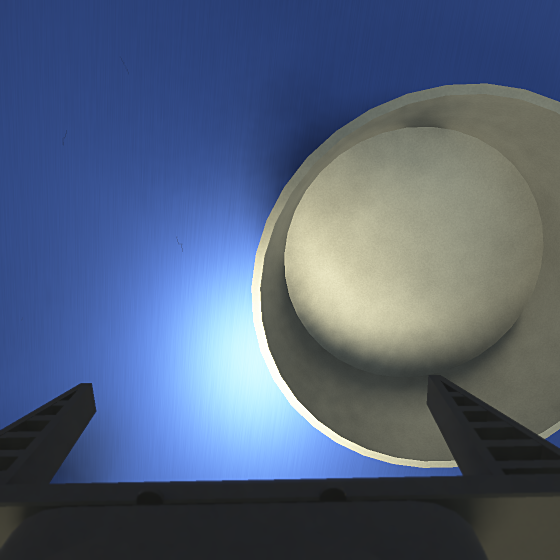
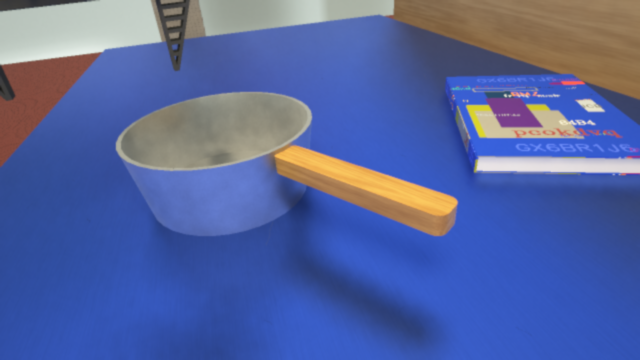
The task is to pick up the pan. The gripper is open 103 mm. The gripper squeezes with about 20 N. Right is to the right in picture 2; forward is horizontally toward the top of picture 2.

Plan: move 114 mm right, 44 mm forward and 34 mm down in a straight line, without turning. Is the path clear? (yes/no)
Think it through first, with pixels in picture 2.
Path of the gripper's tip: [98, 82] to [272, 97]
Height above the table: 118 mm to 84 mm
Nothing is in the way.
Answer: yes
